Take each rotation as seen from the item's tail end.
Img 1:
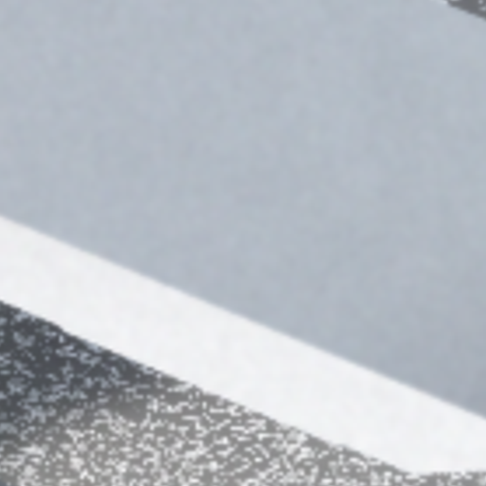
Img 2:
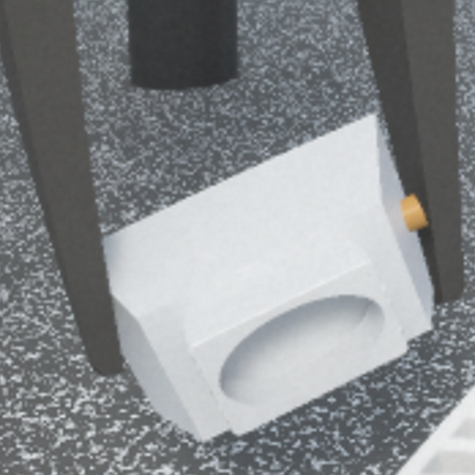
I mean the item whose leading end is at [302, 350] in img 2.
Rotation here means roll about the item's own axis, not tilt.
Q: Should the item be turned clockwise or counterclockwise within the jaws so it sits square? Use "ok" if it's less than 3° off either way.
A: counterclockwise
